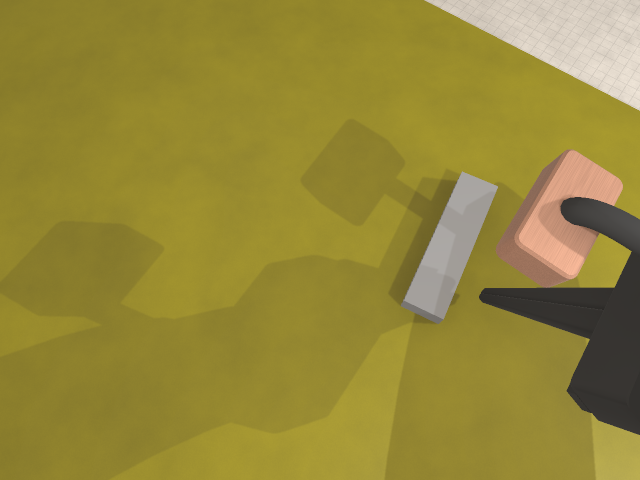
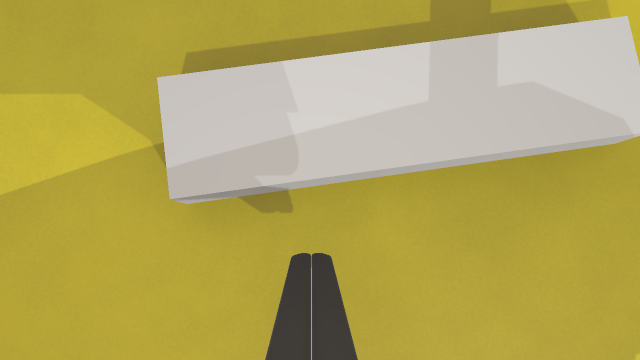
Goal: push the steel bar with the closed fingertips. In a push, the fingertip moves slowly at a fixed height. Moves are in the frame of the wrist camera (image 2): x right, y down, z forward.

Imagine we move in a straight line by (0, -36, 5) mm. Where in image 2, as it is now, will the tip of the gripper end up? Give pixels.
(311, 122)

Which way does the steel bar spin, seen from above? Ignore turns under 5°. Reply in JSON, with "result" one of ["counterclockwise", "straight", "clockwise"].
{"result": "clockwise"}
